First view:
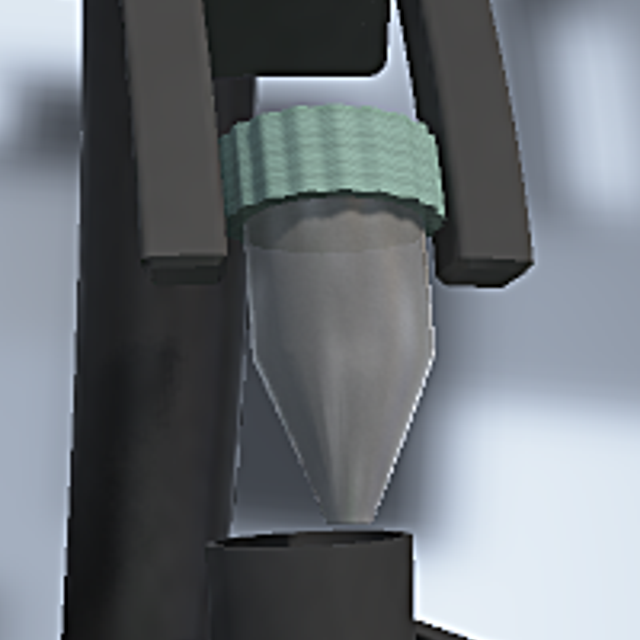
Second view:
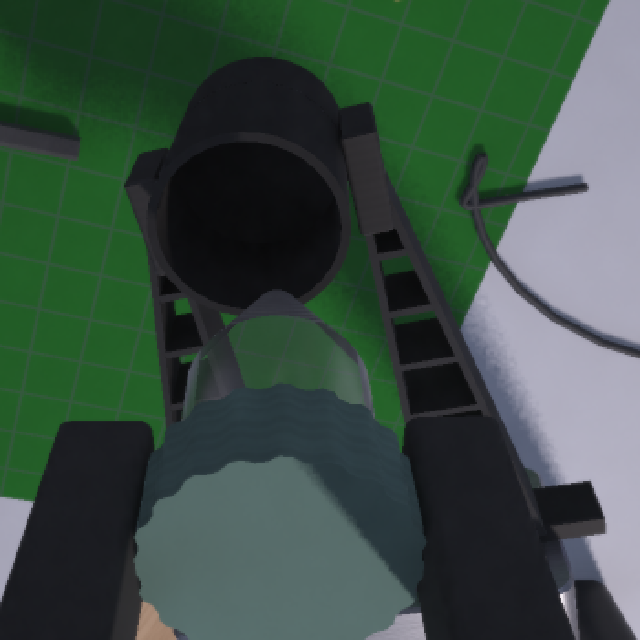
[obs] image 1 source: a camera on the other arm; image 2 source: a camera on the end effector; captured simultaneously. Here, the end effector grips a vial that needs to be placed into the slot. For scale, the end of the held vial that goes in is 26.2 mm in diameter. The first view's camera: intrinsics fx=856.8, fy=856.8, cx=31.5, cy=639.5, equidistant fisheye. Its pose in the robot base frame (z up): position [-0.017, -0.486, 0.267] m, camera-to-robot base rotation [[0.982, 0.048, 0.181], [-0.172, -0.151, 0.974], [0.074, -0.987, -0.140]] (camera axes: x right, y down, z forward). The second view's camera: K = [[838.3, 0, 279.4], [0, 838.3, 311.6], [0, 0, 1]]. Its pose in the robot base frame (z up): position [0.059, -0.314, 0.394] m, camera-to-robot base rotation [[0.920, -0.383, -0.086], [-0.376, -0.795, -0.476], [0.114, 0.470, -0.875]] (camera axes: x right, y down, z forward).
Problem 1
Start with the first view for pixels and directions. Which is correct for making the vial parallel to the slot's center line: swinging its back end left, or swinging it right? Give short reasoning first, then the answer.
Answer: Tip at (348, 522)
50 mm back along its center line: (329, 181)
If it were straight, that would be at (312, 181)
The difference has a component of 16.9 px right
At about 6.8 px/mm, that's 16.9 / 6.8 = 2.5 mm
Its back end leans asin(2.5 / 50) = 3° that way, so its tip points left
So: left

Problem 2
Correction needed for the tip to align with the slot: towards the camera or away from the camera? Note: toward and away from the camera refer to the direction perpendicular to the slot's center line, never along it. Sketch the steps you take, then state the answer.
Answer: The first view: tip at (348, 522), slot at (308, 538)
The second view: tip at (277, 306), slot at (248, 230)
Let g be the gap along the axis, d the offset away from the first view's camera, and s the offset to the right in the first view
s ≈ 6.3 mm
In the first view it looks 1.9 mm out along the axis: 1.0 g + 0.07 d = 1.9
In the second view it looks 11.7 mm out along the axis: 0.45 g - 0.89 d - 0.03 s = 11.7
Solving: g = 2.7 mm, d = -12.0 mm
So: away

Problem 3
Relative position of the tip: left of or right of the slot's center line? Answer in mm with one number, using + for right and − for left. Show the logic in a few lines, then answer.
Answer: Tip at (348, 522), slot at (308, 538)
Gap along the axis ≈ 2.8 mm
Pushed straight in, it lands at (349, 542)
Its miss has a component of 41.2 px right
Scale that way ≈ 6.59 px/mm
Offset = 41.2 / 6.59 = 6.3 mm
So: 6.3
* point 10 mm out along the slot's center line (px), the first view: (304, 474)
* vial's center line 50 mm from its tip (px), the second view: (279, 532)
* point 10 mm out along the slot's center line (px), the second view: (243, 259)
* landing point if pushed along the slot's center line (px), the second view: (277, 297)

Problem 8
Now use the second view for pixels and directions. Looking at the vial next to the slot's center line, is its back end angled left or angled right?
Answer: right

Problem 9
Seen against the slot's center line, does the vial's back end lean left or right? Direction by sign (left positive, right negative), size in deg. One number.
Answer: -3
